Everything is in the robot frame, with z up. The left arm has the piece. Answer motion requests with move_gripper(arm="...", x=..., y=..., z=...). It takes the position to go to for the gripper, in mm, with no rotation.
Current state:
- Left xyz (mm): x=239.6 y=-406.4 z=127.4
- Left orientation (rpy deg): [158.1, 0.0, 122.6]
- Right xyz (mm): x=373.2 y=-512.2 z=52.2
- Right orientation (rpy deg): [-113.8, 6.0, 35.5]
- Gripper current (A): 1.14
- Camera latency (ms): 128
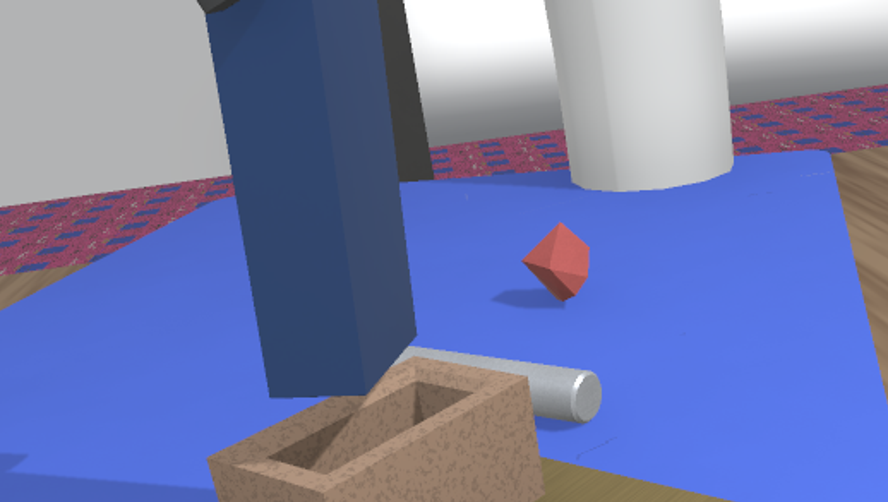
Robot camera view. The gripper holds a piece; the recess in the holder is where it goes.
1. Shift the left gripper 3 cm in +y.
move_gripper(arm="left", x=239.6, y=-376.4, z=127.4)
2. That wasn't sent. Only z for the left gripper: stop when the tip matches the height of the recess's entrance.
move_gripper(arm="left", x=239.6, y=-406.4, z=117.1)
